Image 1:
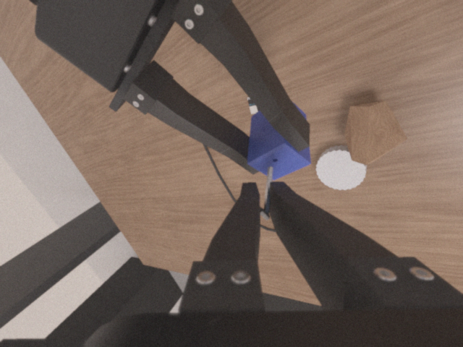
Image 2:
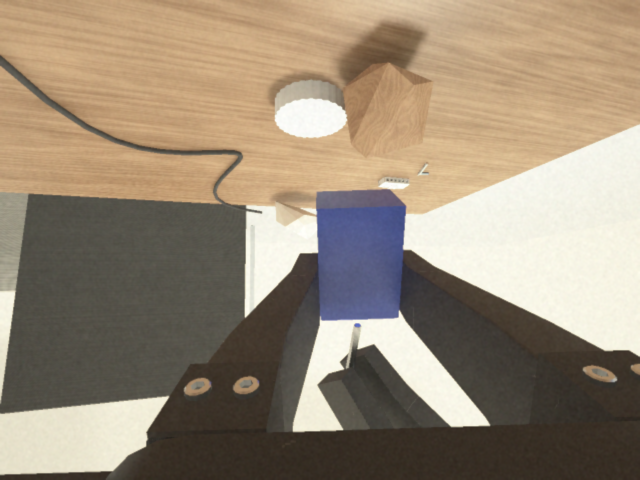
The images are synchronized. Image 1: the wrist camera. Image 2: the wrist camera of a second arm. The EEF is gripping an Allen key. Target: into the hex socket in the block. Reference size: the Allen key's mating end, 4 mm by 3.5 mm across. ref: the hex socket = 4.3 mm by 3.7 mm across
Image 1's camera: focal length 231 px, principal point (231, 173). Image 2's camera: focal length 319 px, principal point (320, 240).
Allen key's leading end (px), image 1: (270, 167)
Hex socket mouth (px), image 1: (275, 160)
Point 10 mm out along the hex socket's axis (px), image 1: (275, 172)
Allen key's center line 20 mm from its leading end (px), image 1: (268, 194)
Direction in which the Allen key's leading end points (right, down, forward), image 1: [0.16, -0.89, 0.43]
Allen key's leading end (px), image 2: (357, 325)
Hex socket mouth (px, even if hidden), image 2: (361, 310)
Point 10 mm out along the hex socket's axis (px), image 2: (361, 328)
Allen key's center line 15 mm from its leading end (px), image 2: (353, 349)
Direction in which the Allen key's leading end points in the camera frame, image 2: [0.10, -0.91, -0.40]
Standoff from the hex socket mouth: 6.3 mm
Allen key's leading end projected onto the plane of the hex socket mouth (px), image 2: (357, 313)
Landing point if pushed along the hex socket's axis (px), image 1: (270, 160)

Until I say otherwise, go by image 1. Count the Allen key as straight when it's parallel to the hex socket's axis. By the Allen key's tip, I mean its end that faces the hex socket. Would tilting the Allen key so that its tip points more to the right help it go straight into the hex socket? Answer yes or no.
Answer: no

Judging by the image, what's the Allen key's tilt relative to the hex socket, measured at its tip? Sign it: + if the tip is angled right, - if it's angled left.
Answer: 4°

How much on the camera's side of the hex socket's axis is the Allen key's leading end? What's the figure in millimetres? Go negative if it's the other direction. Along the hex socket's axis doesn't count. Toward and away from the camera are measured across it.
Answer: +0.5

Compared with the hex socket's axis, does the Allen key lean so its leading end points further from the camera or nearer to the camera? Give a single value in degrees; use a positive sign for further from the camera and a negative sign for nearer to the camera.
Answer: -7

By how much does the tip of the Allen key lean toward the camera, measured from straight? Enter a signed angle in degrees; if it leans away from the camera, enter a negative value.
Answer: 7°

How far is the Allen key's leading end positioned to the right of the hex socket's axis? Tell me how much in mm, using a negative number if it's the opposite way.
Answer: -3.0

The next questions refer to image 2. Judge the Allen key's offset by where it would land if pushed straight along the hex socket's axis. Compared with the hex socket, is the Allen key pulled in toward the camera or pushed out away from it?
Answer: Pulled in

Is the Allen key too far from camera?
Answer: No
